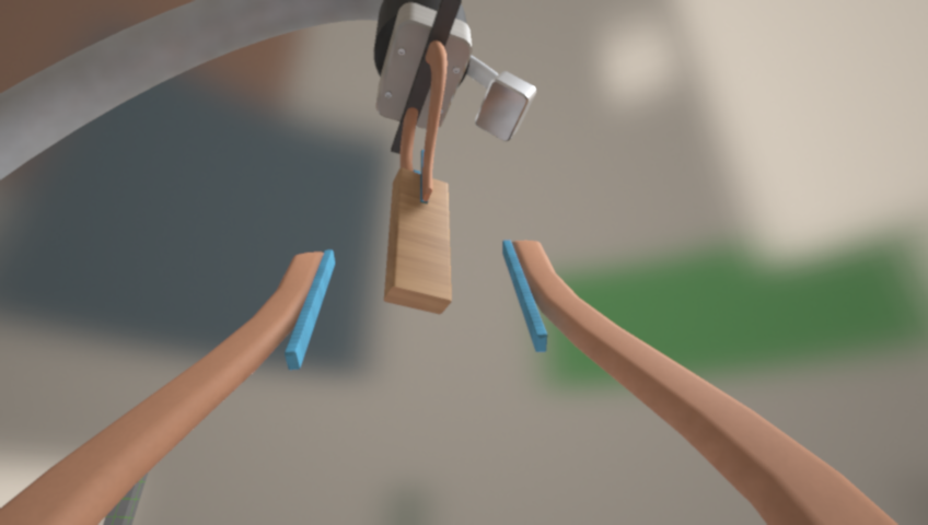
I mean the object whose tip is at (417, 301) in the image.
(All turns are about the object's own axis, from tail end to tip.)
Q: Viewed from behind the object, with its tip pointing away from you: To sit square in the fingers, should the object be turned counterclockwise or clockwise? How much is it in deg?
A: 5 degrees clockwise
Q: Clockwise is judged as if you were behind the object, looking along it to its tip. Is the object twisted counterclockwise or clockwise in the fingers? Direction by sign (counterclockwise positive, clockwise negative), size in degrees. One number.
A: 5
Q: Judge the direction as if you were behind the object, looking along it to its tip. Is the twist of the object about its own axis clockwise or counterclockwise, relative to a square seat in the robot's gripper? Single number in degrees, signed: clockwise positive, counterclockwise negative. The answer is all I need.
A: -5
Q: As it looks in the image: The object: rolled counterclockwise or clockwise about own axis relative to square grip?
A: clockwise
